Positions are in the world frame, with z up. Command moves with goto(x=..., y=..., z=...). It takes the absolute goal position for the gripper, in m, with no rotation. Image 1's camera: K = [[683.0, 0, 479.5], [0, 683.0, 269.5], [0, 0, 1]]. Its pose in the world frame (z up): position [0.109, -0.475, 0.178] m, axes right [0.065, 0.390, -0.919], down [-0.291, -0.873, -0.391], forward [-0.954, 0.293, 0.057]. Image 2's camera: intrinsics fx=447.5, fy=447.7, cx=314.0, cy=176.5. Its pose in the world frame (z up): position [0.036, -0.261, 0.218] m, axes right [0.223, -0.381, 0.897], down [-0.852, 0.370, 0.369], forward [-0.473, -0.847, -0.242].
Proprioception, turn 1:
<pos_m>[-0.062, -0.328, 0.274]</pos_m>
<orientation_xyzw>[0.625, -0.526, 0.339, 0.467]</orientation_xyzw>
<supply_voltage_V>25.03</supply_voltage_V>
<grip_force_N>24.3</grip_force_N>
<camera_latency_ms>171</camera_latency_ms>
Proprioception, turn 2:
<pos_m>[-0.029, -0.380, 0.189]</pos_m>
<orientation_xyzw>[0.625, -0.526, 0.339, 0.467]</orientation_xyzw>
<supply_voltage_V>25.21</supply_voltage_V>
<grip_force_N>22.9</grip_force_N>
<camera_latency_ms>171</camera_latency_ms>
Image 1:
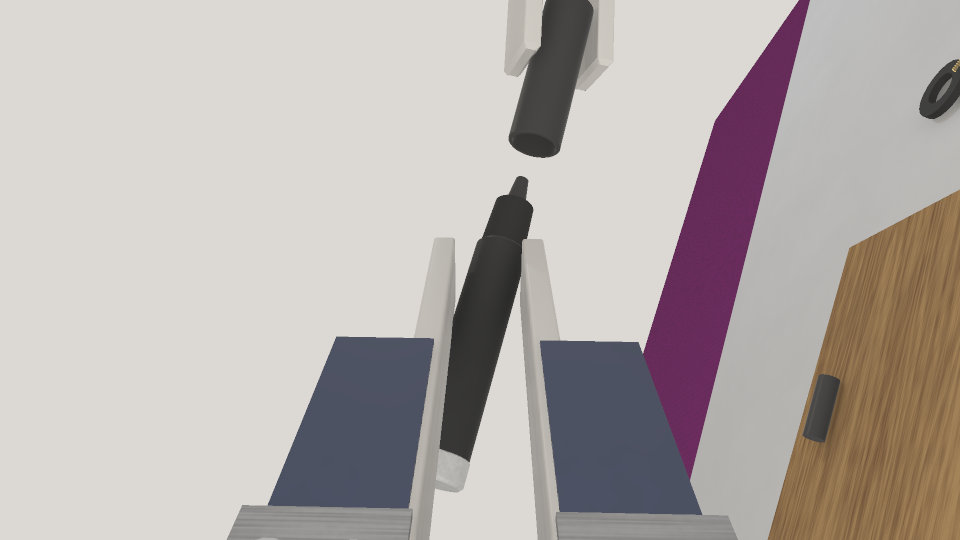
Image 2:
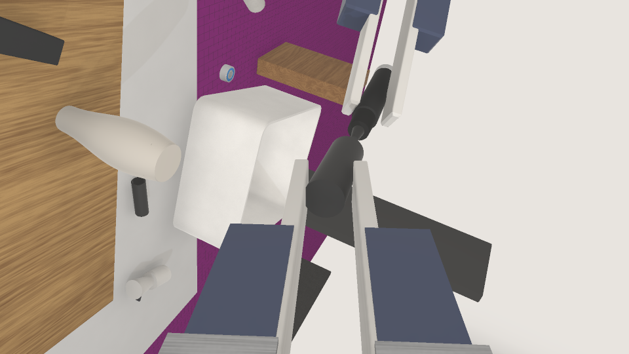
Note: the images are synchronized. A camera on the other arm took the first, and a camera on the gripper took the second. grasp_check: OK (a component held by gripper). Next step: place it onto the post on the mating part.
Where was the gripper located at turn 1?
[-0.062, -0.328, 0.274]

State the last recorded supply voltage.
25.21 V

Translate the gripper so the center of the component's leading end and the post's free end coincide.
goto(x=-0.028, y=-0.390, z=0.188)

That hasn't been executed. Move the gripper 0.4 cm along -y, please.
goto(x=-0.029, y=-0.384, z=0.189)
